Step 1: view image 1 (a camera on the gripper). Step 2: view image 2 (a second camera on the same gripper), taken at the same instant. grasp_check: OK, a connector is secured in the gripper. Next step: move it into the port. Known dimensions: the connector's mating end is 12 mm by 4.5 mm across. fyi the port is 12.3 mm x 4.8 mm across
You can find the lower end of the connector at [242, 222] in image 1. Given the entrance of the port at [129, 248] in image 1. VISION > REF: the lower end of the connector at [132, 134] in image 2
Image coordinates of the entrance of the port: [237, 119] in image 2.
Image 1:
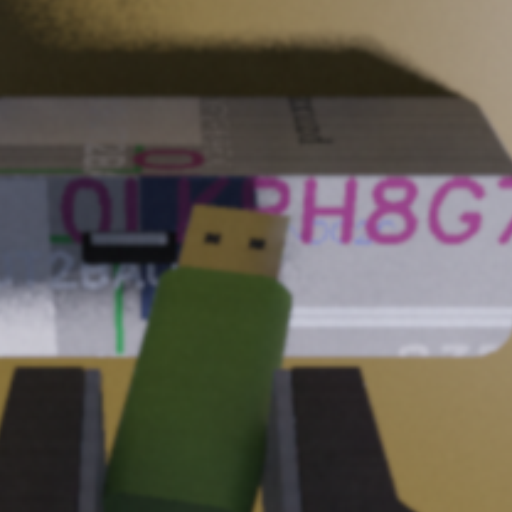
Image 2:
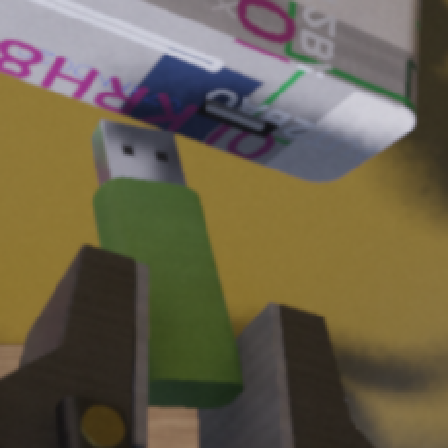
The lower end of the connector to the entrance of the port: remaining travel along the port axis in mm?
4.9 mm
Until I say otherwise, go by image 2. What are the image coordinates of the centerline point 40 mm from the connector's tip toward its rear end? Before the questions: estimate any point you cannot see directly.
[182, 368]
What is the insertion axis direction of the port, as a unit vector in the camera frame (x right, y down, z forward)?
[0.13, -0.93, 0.35]
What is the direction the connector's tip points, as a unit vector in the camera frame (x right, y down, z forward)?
[-0.17, -0.84, 0.51]
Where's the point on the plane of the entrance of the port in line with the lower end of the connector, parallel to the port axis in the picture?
[137, 106]
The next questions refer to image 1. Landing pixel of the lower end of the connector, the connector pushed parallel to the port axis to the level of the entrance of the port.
[239, 205]
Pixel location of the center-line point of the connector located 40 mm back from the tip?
[180, 489]
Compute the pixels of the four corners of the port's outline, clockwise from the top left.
[80, 231], [177, 231], [176, 264], [82, 264]
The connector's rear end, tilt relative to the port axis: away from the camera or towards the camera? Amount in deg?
away, 16.8 degrees
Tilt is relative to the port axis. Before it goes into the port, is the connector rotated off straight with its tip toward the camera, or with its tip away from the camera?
It's rotated with its tip toward the camera.
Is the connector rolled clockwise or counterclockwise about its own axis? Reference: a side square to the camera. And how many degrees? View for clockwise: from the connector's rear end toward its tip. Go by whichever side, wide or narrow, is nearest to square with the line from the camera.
counterclockwise, 8.4 degrees
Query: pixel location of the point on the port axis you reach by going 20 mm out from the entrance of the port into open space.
[125, 328]
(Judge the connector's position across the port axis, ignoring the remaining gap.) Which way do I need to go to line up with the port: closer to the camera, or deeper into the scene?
Deeper into the scene.
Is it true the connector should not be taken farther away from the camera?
No
